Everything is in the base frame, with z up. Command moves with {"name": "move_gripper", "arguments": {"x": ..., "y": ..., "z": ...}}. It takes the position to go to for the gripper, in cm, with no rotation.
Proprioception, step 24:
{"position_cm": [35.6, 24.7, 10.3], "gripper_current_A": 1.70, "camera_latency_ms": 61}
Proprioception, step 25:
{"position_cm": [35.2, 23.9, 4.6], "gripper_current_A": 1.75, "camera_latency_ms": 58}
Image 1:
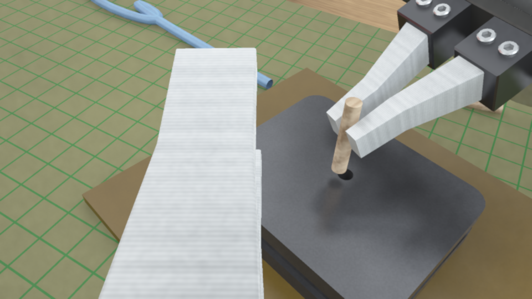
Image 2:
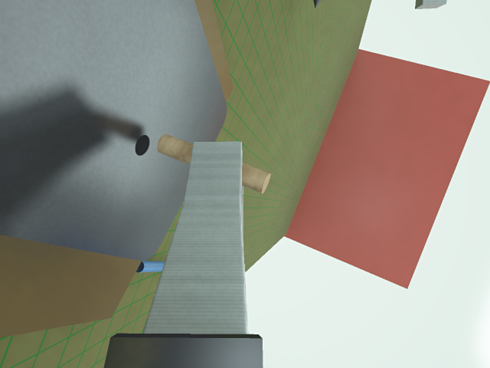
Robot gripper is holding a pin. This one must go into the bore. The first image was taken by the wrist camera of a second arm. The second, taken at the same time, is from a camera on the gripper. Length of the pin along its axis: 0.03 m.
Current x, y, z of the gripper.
[35.2, 23.9, 4.6]
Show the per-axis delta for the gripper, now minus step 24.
[-0.4, -0.8, -5.7]
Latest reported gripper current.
1.75 A
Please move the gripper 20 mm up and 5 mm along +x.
{"name": "move_gripper", "arguments": {"x": 35.7, "y": 23.9, "z": 6.6}}
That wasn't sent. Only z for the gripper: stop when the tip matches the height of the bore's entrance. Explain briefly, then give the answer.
Now at [35.2, 23.9, 4.6]
Move by [0.0, 0.0, -0.4]
x: 35.2 + 0.0 = 35.2
y: 23.9 + 0.0 = 23.9
z: 4.6 - 0.4 = 4.2
Answer: {"name": "move_gripper", "arguments": {"x": 35.2, "y": 23.9, "z": 4.2}}
